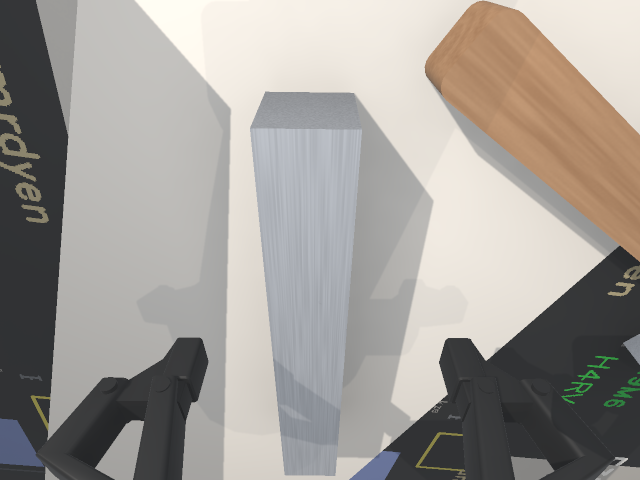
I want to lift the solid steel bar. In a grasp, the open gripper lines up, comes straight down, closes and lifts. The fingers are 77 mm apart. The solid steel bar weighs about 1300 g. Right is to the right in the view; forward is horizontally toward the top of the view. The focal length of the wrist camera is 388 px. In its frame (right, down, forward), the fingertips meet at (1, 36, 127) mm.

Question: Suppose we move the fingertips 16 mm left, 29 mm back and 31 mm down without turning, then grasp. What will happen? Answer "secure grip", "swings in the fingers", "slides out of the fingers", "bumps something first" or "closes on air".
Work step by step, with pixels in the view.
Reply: Open fingertips: (198, 332) and (373, 333)
Their height above the table: 13 mm
Way in: clear.
The fingers overlap it by 18 mm from their tips.
Width at the pads: 27 mm
Once gripped, the pads press on it head-on.
Weight: about 1300 g
Center of mass: (309, 335), 1 mm horizontally from the middle of where it's gripped
The pads can hold that.
Answer: secure grip
